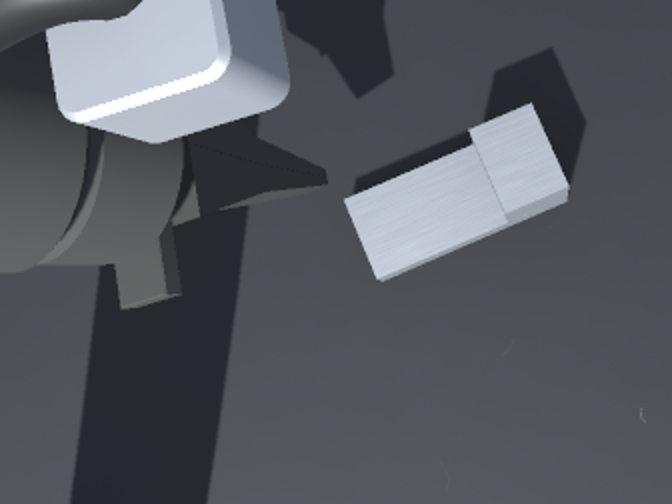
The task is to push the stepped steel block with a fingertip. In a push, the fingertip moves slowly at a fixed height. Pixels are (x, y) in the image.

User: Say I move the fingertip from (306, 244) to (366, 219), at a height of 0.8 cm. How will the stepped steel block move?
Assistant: It slides along with almost no turn.
